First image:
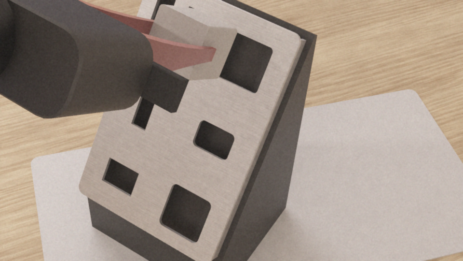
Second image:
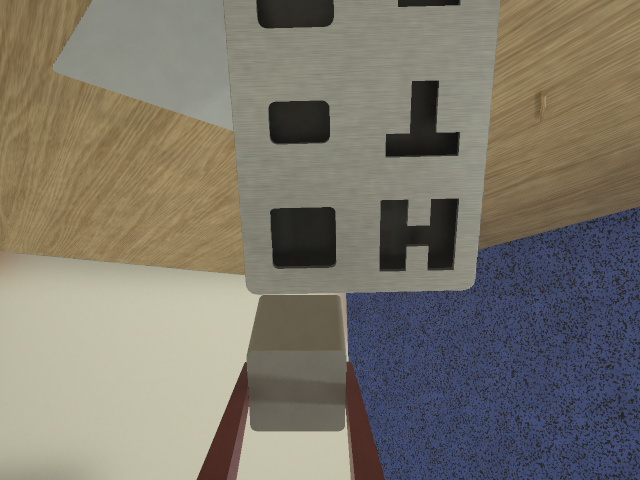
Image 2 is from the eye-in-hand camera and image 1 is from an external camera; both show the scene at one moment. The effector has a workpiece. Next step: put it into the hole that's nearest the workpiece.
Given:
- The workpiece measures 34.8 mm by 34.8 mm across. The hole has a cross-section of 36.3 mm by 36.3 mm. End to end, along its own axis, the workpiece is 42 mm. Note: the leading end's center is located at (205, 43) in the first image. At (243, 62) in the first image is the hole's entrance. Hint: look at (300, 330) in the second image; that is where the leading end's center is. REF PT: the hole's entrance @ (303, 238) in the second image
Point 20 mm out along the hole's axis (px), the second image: (302, 252)
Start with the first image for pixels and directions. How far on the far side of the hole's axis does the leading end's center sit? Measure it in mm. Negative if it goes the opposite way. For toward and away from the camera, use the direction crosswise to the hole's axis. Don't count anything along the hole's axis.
-5.0
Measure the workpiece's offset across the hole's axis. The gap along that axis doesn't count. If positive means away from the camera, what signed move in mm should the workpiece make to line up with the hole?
+5.0 mm
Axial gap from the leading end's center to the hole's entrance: 75.9 mm
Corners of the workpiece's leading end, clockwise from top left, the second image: (258, 294), (341, 294), (340, 364), (261, 364)
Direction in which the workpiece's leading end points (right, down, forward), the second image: [0.00, -0.35, 0.93]
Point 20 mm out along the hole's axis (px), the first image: (233, 62)
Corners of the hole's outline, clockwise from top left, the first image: (231, 30), (274, 49), (255, 94), (214, 75)
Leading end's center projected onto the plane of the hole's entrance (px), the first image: (250, 45)
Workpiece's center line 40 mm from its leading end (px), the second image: (297, 388)
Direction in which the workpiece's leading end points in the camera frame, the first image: [0.40, -0.09, 0.91]
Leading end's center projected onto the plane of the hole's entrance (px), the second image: (304, 260)
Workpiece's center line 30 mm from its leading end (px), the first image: (183, 42)
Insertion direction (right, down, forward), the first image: [0.40, -0.09, 0.91]
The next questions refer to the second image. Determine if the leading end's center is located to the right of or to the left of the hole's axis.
Right
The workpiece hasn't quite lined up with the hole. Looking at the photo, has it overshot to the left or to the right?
It has overshot to the right.
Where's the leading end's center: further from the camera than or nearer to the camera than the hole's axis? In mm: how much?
Further, 13.4 mm
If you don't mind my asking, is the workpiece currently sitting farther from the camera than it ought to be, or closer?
farther
